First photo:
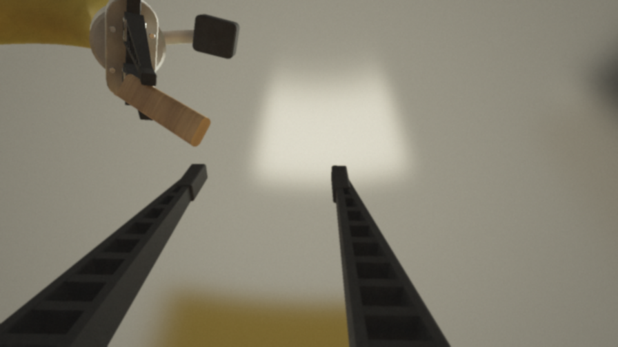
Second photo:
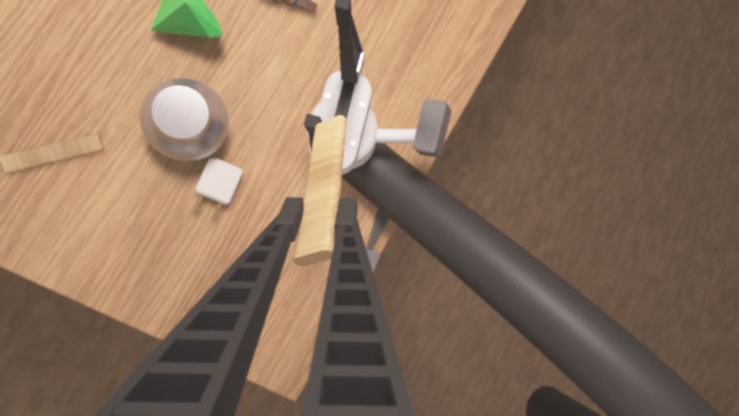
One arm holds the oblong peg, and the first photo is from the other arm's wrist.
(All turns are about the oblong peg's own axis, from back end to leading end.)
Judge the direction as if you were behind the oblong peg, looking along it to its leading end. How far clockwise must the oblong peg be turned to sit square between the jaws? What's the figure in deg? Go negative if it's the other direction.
+26.1

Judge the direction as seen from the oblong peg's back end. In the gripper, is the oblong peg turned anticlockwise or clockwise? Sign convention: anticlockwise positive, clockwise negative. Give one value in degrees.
+26.1
